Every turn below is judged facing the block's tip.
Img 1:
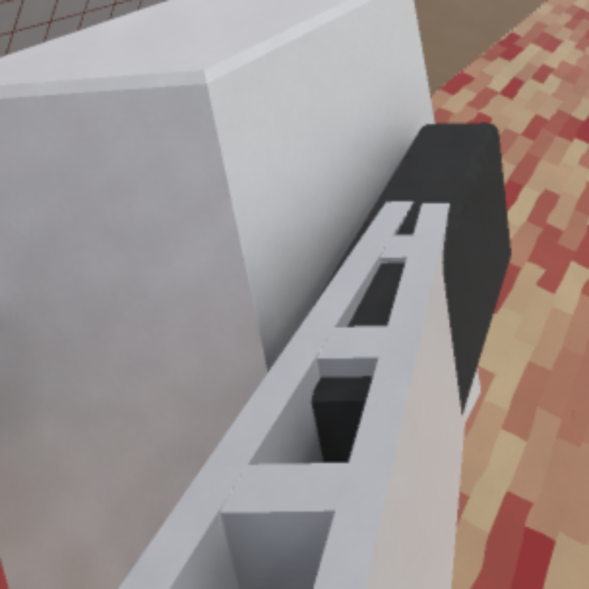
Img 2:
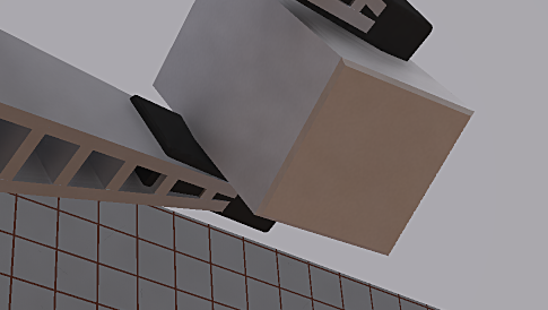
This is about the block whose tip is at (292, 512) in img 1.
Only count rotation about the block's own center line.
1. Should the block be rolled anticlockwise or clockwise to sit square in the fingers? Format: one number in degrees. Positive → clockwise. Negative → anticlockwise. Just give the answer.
7.7
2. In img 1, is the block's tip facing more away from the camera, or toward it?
away
